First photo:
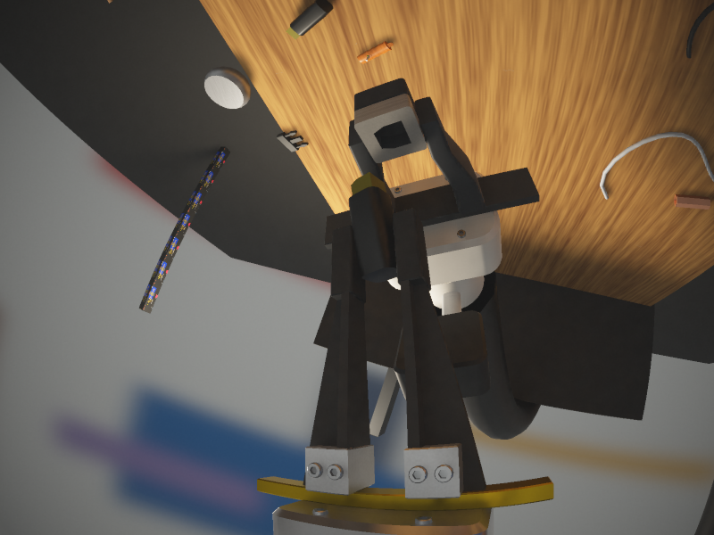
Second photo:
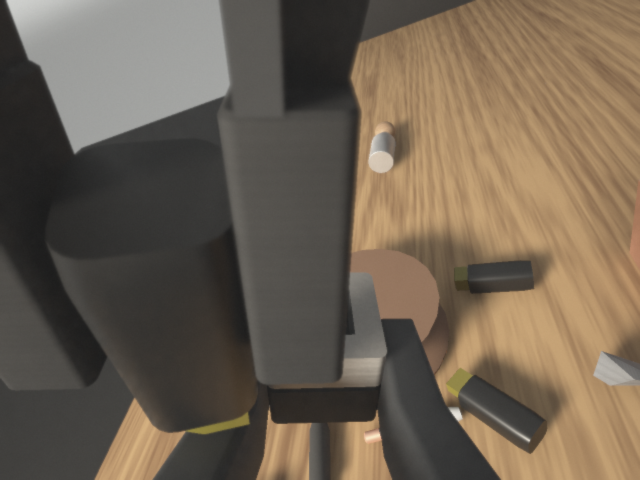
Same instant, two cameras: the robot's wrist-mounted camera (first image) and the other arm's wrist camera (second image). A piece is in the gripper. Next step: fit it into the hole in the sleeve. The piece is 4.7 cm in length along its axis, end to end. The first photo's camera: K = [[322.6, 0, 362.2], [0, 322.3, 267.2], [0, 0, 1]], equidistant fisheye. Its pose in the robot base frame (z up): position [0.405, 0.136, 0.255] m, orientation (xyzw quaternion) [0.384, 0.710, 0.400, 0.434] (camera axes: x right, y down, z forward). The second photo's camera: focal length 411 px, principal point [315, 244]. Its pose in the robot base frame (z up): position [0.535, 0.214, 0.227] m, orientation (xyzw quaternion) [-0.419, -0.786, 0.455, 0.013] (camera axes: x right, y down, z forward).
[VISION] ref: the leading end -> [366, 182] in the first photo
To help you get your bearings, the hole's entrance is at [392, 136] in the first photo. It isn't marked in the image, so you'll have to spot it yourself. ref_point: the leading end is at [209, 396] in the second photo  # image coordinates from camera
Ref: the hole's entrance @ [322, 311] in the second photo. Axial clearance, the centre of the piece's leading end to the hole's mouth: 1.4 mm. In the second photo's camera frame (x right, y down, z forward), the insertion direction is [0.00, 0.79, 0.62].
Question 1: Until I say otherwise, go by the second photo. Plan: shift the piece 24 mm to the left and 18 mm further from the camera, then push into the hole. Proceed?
No. That move goes the wrong way. Tilt the piece's tail end 2.2° to the left and 10.1° further from the camera, pivoting on its leading end. Turn it 12.9° clockwise, as seen from its tail end. Move the piece 24 mm to the right and 18 mm further from the camera. Then push it straight in.

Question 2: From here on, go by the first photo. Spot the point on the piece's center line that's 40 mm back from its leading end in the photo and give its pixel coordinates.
[380, 259]

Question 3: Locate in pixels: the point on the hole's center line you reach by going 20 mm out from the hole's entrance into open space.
[396, 169]

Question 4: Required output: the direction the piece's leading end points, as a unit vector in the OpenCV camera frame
[-0.15, -0.93, 0.34]

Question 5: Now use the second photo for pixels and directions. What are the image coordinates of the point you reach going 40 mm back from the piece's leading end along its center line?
[162, 243]

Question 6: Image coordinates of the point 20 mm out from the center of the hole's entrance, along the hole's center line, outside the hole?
[324, 238]

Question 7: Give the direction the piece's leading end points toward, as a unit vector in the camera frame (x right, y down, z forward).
[-0.07, 0.67, 0.74]

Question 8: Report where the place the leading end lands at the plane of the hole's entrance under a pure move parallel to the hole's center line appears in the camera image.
[210, 400]

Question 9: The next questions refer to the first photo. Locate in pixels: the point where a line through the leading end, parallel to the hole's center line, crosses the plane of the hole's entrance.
[366, 180]

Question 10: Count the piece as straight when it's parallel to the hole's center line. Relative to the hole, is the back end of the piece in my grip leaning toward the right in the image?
Yes

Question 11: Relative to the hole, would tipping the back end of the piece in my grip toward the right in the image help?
No
